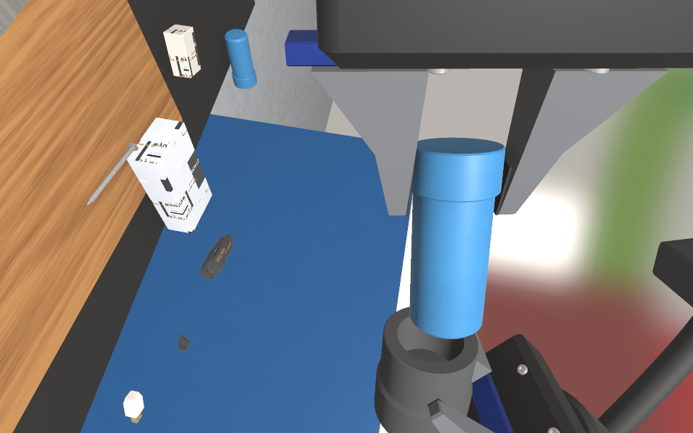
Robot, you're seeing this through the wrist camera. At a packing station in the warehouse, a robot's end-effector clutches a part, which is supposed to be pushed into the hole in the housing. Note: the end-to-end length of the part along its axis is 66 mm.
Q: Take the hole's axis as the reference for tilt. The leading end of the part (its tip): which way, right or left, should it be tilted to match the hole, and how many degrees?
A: Left, 5°

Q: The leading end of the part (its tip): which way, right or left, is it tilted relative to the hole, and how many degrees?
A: Right, 5°

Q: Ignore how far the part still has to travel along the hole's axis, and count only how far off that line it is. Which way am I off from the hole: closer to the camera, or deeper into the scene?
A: Closer to the camera.

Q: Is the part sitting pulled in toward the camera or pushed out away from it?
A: Pulled in toward the camera, 8.7 mm.

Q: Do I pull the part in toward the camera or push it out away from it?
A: Push it out away from the camera, 8.7 mm.

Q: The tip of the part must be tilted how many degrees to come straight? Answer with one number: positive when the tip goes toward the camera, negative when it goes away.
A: -7°

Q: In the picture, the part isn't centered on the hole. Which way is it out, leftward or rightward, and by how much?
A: Rightward, 4.5 mm

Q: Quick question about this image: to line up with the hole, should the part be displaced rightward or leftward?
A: It should be displaced leftward.

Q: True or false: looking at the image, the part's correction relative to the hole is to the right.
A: False
